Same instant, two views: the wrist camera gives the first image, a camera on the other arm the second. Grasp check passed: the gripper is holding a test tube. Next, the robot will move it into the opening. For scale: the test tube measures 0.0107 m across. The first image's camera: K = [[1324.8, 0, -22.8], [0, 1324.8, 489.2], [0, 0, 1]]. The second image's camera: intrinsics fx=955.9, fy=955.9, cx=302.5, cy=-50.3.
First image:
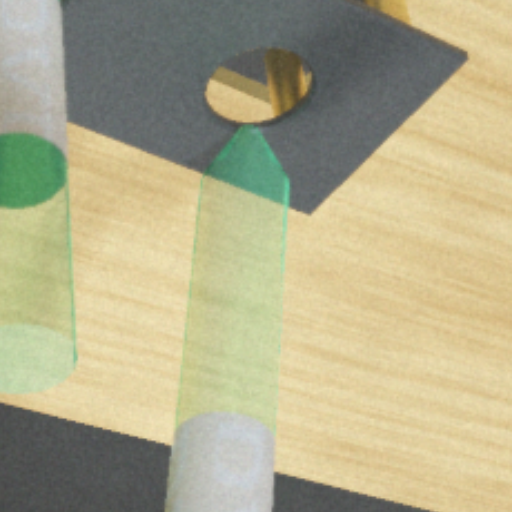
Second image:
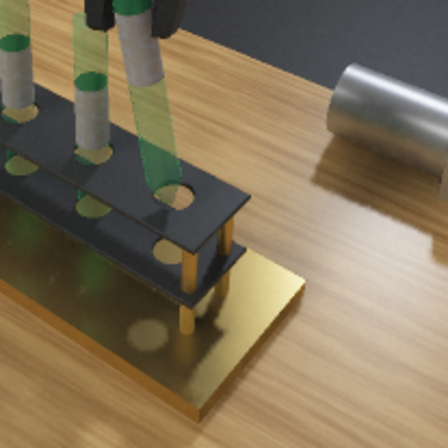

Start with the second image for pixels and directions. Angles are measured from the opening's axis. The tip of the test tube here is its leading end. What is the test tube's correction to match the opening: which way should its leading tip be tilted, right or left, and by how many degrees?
Left, 9 degrees
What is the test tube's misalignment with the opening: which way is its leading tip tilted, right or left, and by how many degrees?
Right, 9 degrees
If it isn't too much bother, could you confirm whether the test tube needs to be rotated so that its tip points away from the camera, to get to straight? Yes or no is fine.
Yes
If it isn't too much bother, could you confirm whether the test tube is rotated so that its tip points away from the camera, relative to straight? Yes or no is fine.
No
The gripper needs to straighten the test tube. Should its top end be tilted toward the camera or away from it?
toward
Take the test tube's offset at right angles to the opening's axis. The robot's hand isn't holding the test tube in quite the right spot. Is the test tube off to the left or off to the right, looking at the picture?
It's off to the left.
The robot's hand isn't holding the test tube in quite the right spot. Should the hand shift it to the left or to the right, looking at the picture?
It should shift it to the right.
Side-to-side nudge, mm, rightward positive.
1.6 mm
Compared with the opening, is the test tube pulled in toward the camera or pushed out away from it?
Pulled in
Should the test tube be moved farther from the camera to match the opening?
Yes
